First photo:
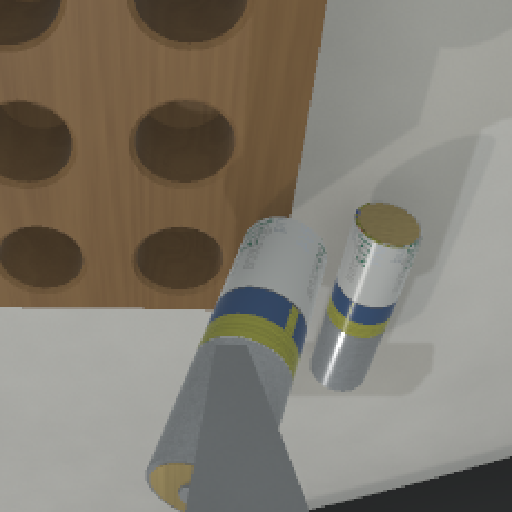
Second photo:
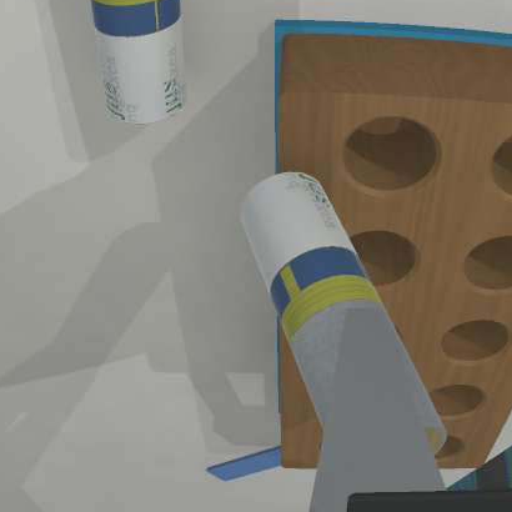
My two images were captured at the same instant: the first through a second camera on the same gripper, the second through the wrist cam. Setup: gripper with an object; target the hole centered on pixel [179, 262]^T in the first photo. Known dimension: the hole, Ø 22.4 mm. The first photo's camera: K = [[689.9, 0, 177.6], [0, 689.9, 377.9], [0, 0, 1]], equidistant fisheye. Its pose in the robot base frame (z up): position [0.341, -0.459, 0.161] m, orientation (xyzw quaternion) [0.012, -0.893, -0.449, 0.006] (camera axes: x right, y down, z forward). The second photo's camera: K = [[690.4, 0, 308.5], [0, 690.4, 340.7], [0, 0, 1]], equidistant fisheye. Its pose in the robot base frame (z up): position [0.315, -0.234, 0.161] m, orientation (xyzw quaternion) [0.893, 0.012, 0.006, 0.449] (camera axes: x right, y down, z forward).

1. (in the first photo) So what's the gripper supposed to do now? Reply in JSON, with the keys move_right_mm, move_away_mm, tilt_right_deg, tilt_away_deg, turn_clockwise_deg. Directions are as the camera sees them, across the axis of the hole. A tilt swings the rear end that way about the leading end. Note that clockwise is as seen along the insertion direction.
{"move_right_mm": -26.6, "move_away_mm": 7.0, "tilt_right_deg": 18, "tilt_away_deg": 4, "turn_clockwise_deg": 0}
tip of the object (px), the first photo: (285,250)
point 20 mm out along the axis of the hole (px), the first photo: (180,320)
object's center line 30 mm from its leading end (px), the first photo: (255,337)
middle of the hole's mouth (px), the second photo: (390,158)
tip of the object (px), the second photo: (282,205)
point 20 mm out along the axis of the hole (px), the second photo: (397,215)
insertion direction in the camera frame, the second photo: [0.00, -0.80, 0.60]
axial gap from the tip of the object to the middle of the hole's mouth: 5.8 mm
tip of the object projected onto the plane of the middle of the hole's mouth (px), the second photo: (282,189)
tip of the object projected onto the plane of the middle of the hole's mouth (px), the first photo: (282,235)

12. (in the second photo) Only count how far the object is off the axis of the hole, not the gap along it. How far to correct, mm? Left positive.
-26.2 mm

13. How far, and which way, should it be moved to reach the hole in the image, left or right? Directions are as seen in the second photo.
26.2 mm right
